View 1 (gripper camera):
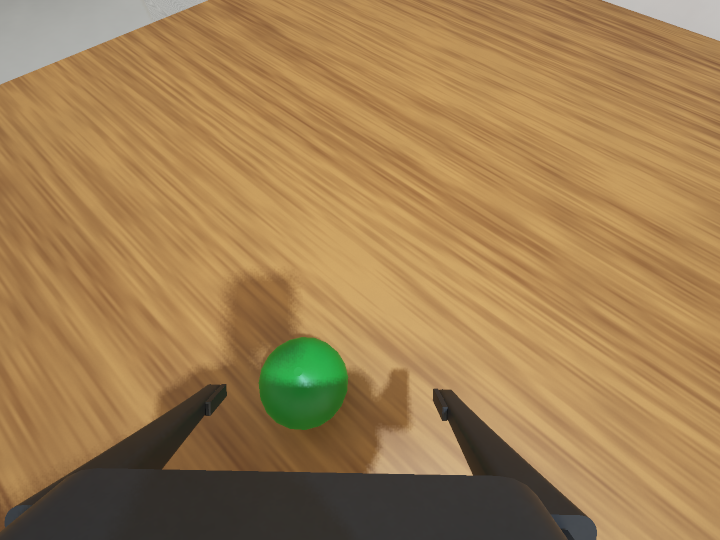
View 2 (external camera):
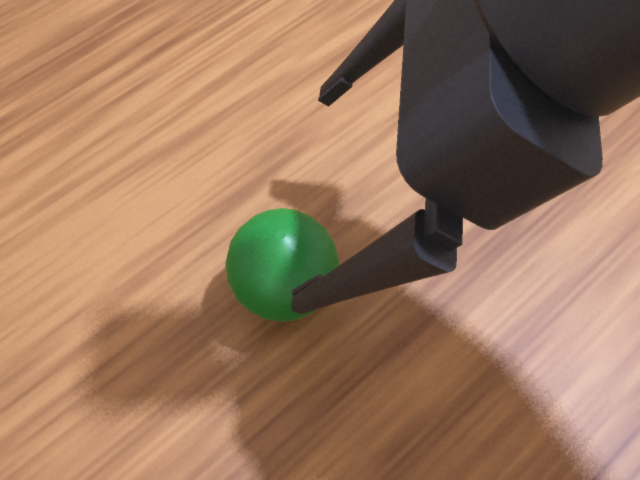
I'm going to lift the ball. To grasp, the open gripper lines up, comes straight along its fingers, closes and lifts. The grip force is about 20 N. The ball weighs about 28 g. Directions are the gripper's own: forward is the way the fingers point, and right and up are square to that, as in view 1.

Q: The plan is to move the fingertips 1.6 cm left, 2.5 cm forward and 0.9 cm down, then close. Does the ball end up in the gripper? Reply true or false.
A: true

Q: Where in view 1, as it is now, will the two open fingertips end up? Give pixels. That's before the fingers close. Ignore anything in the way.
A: (213, 385) and (388, 388)

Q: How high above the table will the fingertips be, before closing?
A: 2.7 cm
